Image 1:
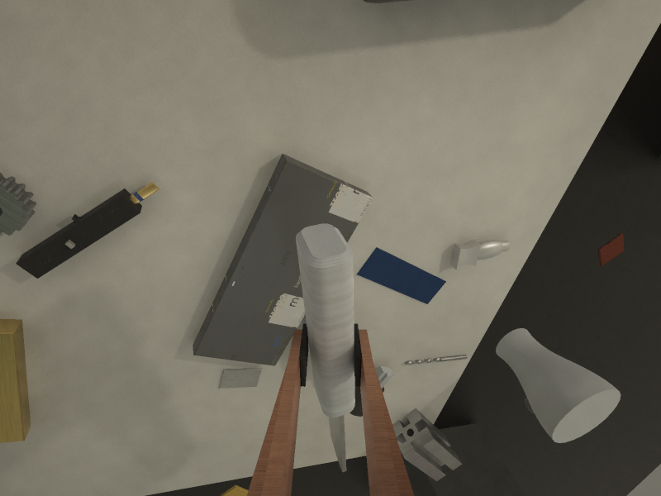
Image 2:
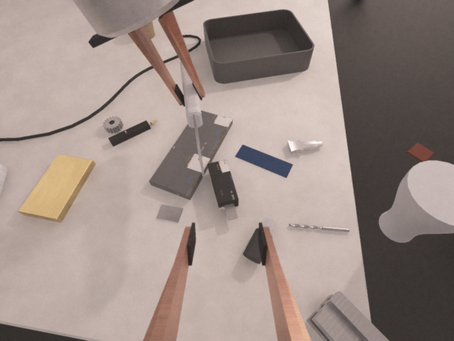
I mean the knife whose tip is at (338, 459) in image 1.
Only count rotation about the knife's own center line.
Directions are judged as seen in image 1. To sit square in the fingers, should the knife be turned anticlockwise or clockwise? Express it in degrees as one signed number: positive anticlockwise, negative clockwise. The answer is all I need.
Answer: -18
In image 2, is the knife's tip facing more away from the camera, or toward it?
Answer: Toward
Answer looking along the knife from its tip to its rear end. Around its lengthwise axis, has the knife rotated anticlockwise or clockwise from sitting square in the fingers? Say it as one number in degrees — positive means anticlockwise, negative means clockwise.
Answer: -18
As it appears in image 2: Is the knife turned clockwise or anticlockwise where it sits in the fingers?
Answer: Clockwise
